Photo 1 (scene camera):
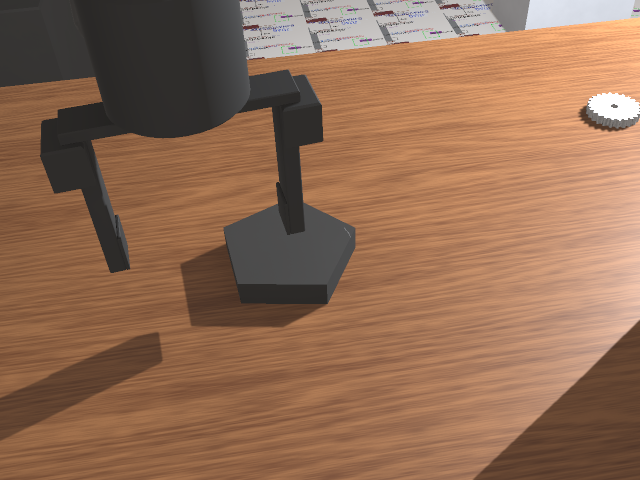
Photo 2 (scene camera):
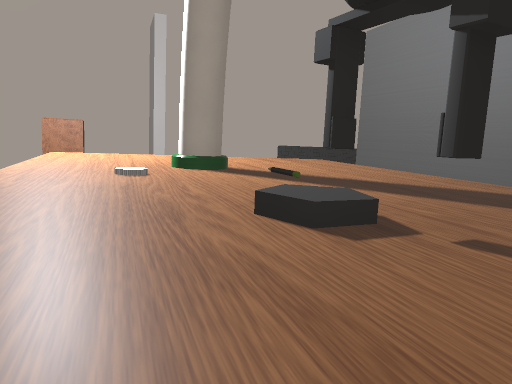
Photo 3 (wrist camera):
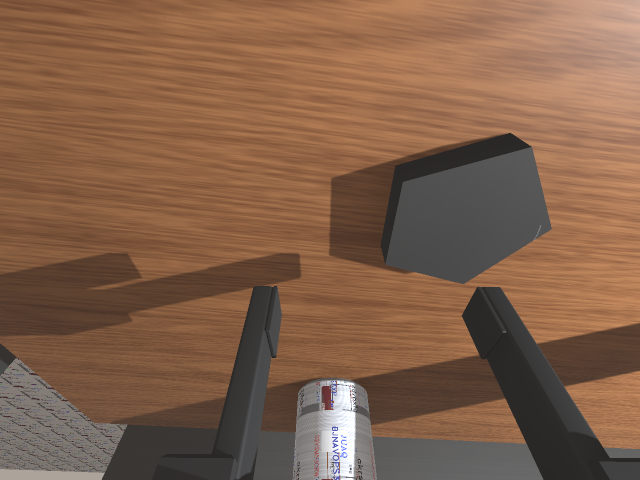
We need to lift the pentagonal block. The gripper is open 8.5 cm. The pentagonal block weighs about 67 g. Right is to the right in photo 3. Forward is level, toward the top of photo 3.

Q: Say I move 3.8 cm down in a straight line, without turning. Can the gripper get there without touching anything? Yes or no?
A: No
